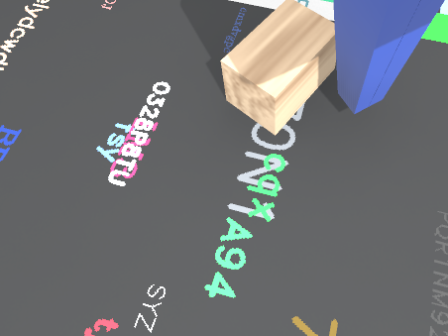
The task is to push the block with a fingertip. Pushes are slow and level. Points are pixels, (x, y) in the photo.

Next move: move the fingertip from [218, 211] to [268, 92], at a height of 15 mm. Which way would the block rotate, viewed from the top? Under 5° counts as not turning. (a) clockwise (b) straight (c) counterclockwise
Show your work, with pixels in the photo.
In the photo, it goes mostly up.
The center of mass is at [282, 64].
The push's line passes through the center of mass.
Pushing up, through the center of mass, slides it with almost no turn.
Answer: b
